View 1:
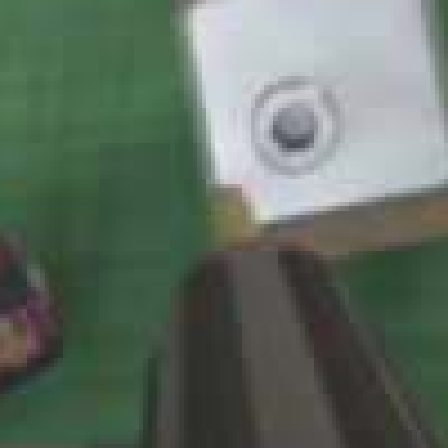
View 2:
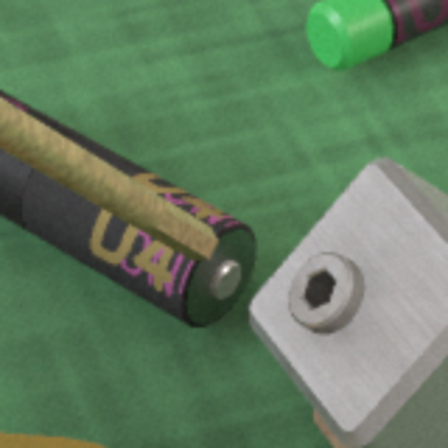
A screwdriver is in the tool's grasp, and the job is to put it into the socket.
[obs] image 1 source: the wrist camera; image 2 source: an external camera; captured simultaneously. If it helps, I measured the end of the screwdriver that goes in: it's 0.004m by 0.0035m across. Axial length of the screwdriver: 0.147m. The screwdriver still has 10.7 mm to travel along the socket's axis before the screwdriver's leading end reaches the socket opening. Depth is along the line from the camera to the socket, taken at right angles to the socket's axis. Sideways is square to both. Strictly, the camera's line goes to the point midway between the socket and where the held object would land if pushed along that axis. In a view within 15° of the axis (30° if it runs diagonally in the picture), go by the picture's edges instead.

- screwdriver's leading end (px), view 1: (227, 203)
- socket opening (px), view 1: (294, 128)
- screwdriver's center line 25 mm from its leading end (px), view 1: (235, 237)
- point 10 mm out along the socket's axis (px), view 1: (291, 145)
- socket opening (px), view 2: (318, 288)
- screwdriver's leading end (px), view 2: (203, 245)
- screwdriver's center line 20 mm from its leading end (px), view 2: (91, 177)
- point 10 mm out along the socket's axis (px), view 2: (259, 257)
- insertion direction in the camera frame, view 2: [0.62, 0.28, 0.73]
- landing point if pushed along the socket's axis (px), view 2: (265, 278)
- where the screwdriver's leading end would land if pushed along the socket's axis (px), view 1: (233, 182)
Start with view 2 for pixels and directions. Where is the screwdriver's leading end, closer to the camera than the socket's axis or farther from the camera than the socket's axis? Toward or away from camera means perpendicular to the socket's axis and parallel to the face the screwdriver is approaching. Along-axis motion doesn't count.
farther
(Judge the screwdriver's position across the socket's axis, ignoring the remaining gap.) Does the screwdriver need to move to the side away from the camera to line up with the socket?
No
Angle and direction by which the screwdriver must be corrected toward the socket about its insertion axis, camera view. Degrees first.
12° counterclockwise
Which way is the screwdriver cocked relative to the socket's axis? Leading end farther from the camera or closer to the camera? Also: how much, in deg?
6° farther
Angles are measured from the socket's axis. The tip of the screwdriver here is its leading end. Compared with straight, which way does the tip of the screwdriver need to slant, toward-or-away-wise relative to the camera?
Toward the camera
